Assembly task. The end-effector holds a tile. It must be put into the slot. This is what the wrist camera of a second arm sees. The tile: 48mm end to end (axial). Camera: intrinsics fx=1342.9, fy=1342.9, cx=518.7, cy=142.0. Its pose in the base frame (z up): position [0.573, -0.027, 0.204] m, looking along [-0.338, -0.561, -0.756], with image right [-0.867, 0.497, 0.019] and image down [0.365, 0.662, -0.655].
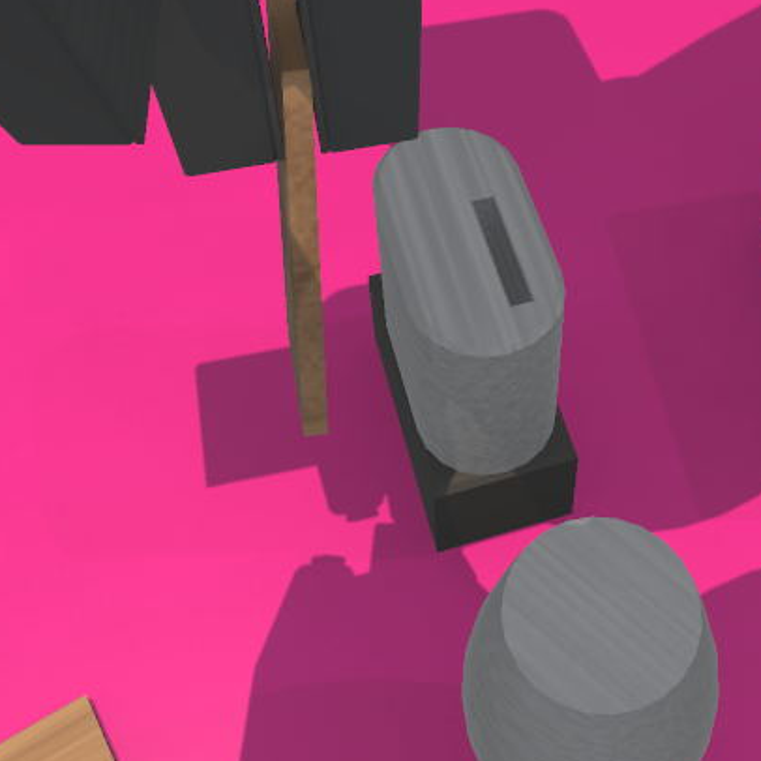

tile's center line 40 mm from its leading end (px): (290, 93)
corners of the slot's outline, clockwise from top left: (471, 200), (492, 195), (533, 299), (510, 305)
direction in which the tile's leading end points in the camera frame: [-0.05, 0.83, 0.55]

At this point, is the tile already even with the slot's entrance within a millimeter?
no
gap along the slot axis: 0.9 cm
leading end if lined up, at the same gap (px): (502, 205)
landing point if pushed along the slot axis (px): (314, 420)

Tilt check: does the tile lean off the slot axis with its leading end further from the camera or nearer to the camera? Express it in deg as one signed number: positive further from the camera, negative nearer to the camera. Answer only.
-15

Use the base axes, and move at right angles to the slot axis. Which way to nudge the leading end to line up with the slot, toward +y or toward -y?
-y

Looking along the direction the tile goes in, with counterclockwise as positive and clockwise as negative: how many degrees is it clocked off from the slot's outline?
-4°

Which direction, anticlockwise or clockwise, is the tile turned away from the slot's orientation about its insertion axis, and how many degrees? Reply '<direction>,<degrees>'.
clockwise,4

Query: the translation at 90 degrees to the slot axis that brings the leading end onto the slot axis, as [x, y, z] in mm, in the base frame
[-33.2, -11.9, 0.0]

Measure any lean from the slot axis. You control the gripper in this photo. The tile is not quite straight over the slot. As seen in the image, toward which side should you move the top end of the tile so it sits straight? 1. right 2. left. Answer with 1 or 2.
2

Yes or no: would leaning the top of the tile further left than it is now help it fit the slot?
yes

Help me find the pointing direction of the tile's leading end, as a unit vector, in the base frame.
[0.16, 0.22, -0.96]

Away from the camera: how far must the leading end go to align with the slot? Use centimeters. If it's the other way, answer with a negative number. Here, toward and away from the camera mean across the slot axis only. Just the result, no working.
2.4

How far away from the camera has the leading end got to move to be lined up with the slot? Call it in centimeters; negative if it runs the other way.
2.4
